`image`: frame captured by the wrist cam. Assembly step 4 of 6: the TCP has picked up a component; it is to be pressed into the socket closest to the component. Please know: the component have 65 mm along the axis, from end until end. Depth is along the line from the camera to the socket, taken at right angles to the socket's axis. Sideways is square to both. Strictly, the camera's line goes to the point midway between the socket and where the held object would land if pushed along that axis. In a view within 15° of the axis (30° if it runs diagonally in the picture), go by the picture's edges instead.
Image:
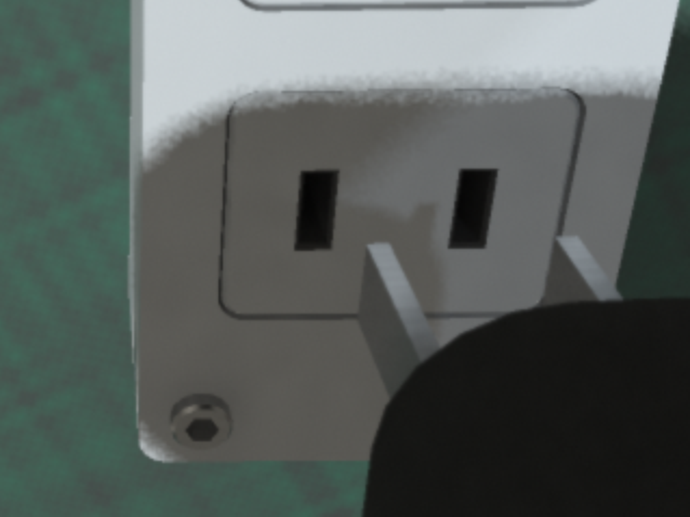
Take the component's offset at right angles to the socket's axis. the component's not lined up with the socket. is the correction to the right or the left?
to the left

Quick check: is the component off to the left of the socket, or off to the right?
It's off to the right.

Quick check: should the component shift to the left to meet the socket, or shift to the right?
It should shift to the left.

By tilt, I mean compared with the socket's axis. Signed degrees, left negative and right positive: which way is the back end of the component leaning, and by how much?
+3°

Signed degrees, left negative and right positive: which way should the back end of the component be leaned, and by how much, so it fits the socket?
-3°

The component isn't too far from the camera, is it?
No, it isn't.
